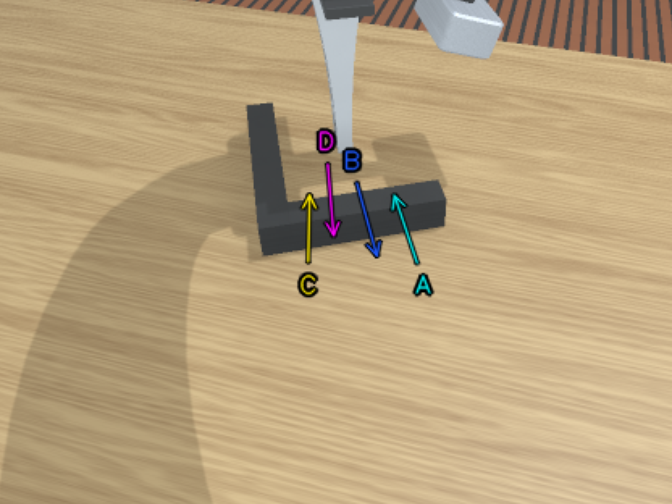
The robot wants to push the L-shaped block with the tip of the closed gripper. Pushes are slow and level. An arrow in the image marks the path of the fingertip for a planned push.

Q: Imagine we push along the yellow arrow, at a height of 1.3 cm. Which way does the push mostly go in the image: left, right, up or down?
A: up

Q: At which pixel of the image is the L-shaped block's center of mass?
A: (308, 189)

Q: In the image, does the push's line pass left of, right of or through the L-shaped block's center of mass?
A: Through it

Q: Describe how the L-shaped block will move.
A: It slides along with almost no turn.
